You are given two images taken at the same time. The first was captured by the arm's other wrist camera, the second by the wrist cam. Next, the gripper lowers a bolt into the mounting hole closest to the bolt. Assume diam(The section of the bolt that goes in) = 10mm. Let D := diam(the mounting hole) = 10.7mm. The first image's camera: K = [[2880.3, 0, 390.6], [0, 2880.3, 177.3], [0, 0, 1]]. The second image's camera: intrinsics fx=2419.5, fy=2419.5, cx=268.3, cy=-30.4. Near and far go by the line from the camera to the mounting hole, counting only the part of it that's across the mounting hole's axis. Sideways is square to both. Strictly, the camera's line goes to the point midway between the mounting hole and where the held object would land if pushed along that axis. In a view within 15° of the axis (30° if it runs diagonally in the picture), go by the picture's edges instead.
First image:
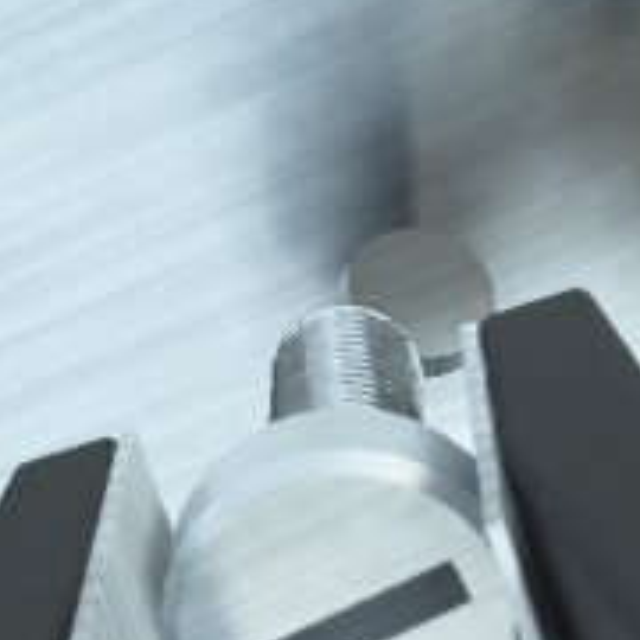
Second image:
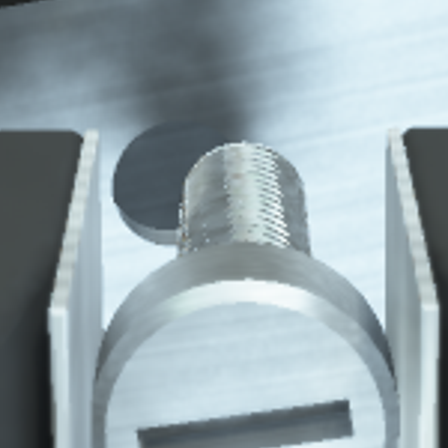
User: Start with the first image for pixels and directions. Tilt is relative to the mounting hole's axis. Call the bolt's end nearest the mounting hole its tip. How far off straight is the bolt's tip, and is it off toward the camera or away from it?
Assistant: 6.6°, away from the camera
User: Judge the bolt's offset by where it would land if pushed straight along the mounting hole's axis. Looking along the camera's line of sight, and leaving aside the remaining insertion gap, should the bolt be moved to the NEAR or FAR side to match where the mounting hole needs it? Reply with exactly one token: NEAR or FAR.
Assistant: NEAR
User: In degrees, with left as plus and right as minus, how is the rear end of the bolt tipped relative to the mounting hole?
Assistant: -7.2°
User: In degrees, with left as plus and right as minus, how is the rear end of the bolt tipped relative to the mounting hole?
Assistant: -7.2°
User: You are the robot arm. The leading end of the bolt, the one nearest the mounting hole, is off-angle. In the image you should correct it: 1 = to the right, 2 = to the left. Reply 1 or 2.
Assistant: 1
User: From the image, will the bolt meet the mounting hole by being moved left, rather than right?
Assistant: No
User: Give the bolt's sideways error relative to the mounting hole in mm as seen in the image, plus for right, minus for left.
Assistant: -2 mm
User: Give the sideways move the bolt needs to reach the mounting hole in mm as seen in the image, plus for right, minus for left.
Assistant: +2 mm
